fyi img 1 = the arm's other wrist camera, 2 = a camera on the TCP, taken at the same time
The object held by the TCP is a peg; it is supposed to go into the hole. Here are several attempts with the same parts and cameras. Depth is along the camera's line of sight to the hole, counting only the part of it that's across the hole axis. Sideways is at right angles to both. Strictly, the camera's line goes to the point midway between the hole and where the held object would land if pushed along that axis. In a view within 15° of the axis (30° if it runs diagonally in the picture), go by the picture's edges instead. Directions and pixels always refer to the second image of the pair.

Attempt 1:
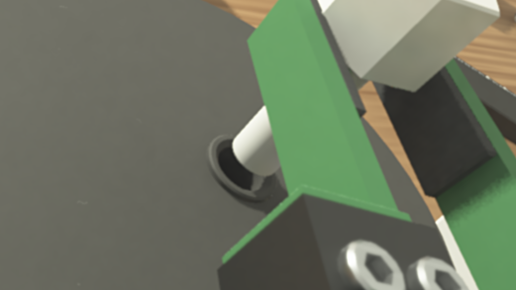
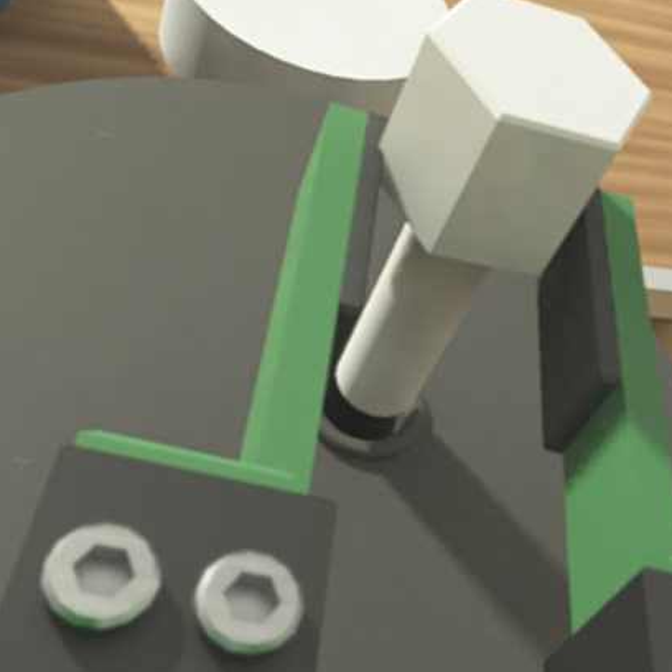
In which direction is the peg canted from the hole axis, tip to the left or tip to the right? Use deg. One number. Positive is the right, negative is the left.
0

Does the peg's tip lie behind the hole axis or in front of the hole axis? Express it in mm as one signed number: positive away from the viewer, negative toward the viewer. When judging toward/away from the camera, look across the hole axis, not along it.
+0.3

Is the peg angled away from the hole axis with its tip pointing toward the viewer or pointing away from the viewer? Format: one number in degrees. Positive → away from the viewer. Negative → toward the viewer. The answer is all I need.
0

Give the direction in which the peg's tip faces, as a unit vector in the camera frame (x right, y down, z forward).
[-0.38, 0.65, 0.65]

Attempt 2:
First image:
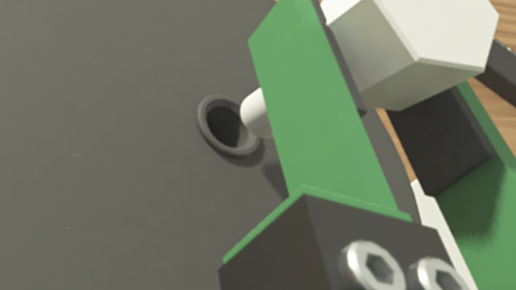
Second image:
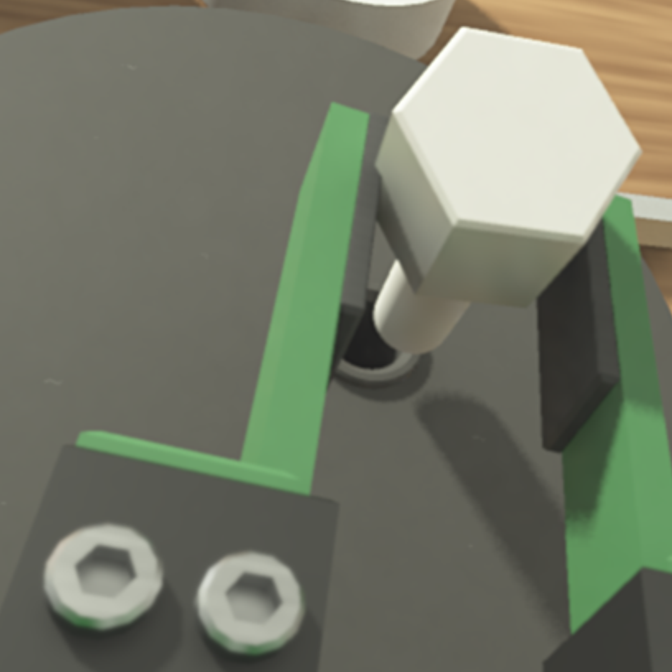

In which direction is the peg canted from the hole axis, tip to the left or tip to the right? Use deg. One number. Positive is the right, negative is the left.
+1

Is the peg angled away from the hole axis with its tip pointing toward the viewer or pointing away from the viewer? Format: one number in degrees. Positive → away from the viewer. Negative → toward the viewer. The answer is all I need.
+16

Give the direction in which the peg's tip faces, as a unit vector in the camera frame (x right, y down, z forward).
[-0.26, 0.38, 0.89]

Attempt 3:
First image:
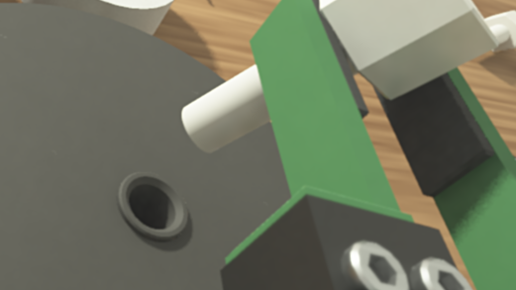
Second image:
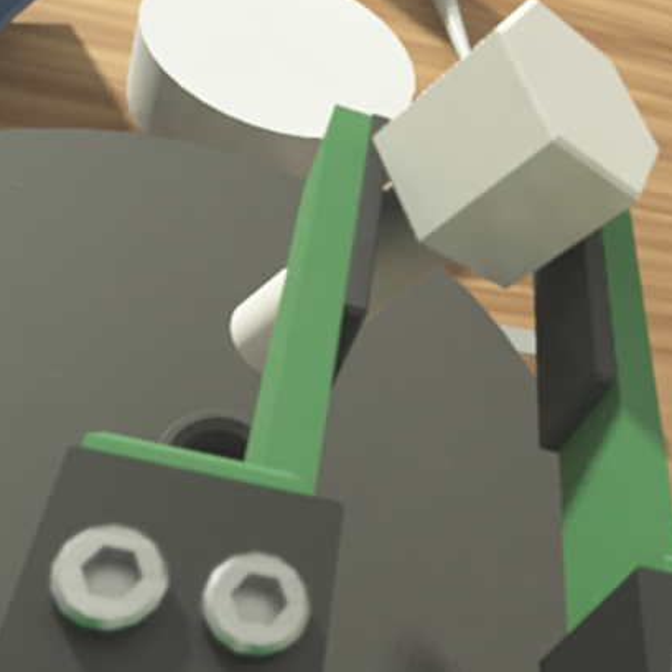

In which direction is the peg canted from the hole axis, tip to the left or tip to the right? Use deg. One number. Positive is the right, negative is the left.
-22

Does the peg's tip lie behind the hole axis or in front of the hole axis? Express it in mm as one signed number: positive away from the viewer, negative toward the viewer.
+5.5

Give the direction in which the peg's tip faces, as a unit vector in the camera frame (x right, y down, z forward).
[-0.70, 0.49, 0.52]
